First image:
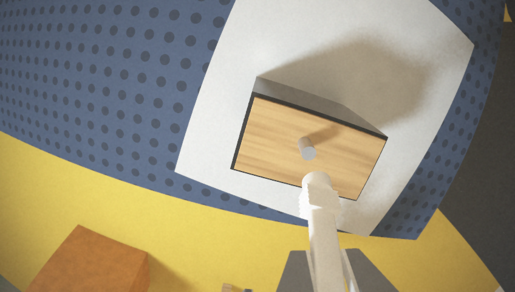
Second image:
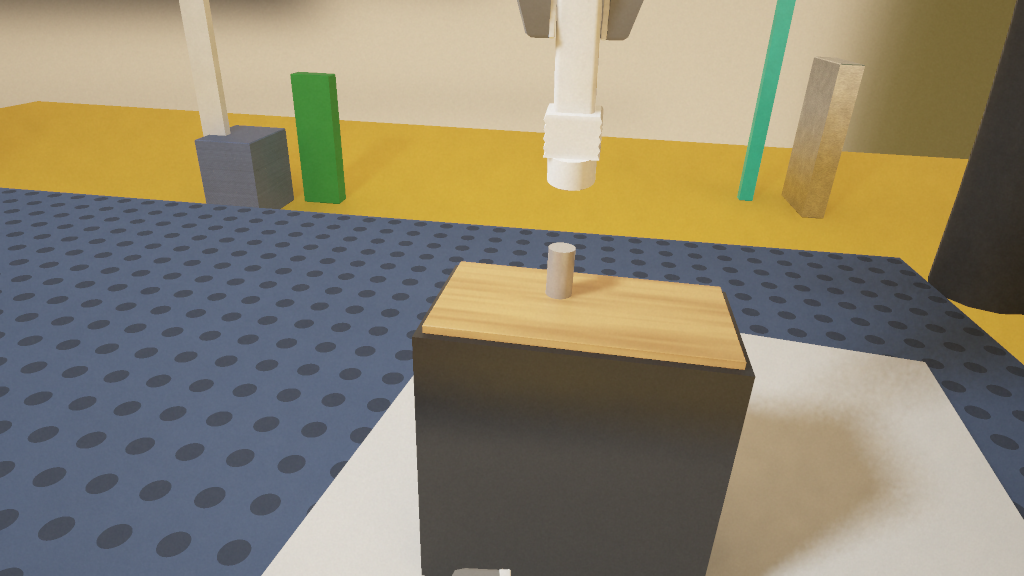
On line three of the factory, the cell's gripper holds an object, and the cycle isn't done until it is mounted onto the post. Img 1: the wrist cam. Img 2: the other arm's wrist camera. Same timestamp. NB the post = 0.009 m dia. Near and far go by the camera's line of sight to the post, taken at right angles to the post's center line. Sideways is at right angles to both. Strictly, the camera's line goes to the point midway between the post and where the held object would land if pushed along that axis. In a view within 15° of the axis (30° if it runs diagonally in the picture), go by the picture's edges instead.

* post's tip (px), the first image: (308, 153)
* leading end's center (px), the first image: (316, 182)
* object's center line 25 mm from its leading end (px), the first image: (321, 220)
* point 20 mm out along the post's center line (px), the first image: (315, 169)
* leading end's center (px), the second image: (571, 180)
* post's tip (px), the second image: (562, 247)
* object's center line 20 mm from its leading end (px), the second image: (574, 116)
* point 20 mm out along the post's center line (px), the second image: (566, 189)
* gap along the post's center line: 24.3 mm
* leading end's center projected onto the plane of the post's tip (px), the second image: (565, 253)
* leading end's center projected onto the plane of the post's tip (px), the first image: (308, 161)

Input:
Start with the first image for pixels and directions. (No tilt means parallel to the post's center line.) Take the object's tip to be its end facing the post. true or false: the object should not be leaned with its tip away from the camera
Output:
false

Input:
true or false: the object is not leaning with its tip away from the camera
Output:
true

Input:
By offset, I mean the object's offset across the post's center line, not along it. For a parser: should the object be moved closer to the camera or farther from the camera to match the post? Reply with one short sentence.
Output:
It should be moved closer to the camera.

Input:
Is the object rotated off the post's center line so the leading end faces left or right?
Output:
right

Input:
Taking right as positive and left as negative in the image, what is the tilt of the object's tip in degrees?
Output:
8°
